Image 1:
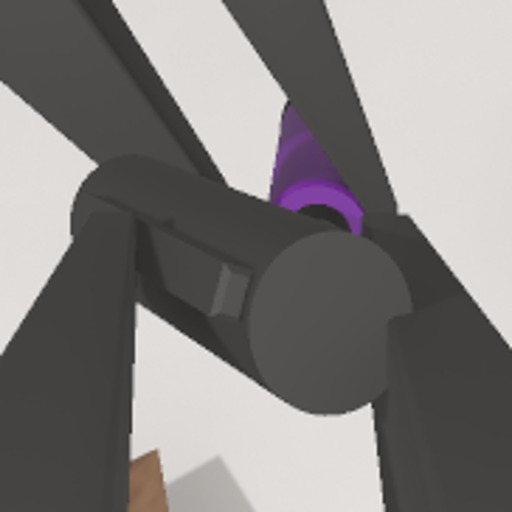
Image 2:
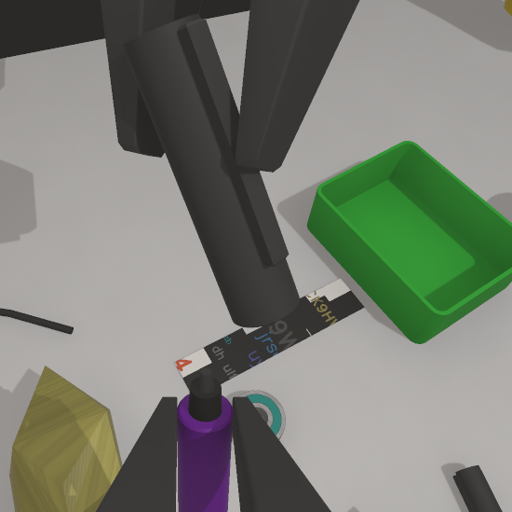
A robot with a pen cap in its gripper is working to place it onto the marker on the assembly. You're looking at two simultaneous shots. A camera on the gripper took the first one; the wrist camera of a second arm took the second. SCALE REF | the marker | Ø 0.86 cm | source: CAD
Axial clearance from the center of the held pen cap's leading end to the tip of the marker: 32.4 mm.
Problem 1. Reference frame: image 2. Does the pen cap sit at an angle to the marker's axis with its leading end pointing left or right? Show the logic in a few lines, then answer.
Leading end at (265, 308)
50 mm back along its center line: (162, 35)
If it were straight, that would be at (290, 12)
The difference has a component of 128.5 px left
At about 6.77 px/mm, that's 128.5 / 6.77 = 19.0 mm
Its tail end leans asin(19.0 / 50) = 22° that way, so its leading end points right
Answer: Right
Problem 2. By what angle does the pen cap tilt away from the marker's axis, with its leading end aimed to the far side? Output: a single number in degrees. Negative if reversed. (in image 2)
-8
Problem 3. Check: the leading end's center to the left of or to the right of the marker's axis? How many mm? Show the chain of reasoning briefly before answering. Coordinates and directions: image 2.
Leading end at (265, 308), marker at (205, 371)
Gap along the axis ≈ 32.4 mm
Pushed straight on, it lands at (255, 436)
Its miss has a component of 52.0 px right
Scale that way ≈ 4.46 px/mm
Offset = 52.0 / 4.46 = 11.7 mm
Answer: 11.7 mm right
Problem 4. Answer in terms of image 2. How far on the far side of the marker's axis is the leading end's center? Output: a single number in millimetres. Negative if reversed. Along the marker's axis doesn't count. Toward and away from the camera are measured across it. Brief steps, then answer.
Image 2: leading end at (265, 308), marker at (205, 371)
Image 1: leading end at (130, 218), marker at (317, 260)
Let g be the gap along the axis, d the offset away from image 2's camera, and s the offset to the right in image 2
s ≈ 11.7 mm
In image 2 it looks 11.4 mm out along the axis: 0.75 g + 0.67 d - 0.04 s = 11.4
In image 1 it looks -3.1 mm out along the axis: 0.23 g + 0.86 d + 0.46 s = -3.1
Solving: g = 32.4 mm, d = -18.5 mm
Answer: -18.5
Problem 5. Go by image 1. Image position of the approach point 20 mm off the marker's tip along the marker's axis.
(317, 304)
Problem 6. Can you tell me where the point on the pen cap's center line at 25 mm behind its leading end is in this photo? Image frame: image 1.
(212, 261)
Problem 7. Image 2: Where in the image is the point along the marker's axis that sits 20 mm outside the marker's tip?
(207, 303)
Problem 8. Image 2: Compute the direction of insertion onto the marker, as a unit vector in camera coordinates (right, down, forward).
[0.00, 0.89, 0.46]
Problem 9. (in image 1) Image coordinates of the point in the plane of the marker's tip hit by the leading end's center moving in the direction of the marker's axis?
(161, 162)
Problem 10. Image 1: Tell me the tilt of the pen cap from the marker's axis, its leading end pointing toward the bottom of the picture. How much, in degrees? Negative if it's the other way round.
3
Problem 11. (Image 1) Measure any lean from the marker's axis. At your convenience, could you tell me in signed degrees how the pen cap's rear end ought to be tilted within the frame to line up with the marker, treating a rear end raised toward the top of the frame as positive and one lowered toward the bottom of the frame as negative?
-3°
